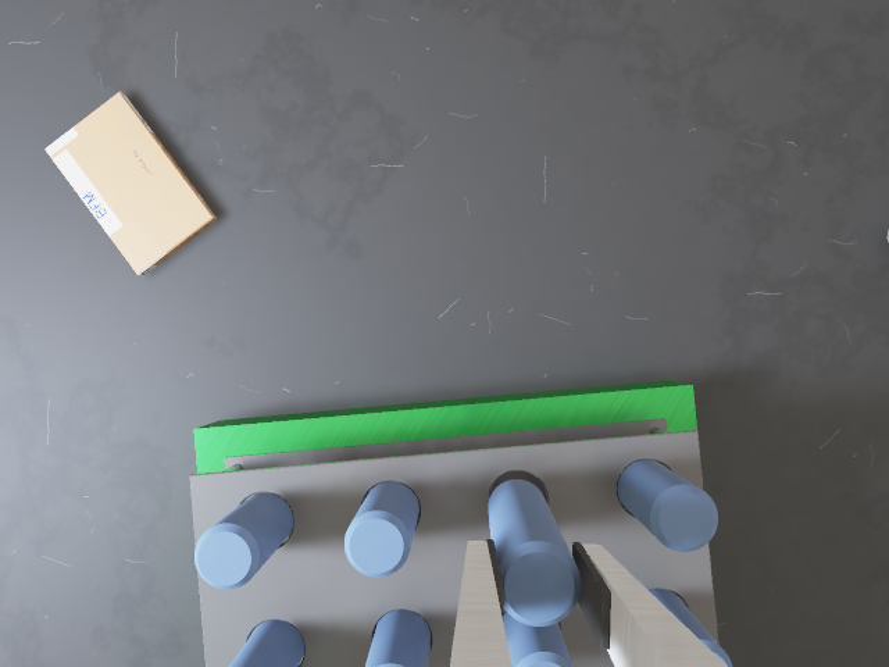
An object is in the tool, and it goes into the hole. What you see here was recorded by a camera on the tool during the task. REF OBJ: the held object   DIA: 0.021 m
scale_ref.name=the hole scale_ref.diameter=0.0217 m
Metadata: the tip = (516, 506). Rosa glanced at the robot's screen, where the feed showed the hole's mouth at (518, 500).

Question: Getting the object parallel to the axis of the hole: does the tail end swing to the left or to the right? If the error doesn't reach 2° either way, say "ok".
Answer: ok

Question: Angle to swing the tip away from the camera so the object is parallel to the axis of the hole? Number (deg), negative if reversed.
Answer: -0.8

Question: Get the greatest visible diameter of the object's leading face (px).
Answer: 47

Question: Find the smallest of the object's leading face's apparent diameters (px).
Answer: 46

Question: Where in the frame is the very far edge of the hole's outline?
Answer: (528, 527)

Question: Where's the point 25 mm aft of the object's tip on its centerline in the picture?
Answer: (522, 528)

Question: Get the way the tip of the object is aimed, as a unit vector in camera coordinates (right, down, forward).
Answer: [0.05, 0.02, 1.00]

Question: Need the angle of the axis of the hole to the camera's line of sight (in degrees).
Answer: 16.3

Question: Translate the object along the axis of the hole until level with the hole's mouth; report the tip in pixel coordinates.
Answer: (515, 502)

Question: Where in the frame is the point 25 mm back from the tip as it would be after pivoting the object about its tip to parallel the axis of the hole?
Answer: (524, 529)
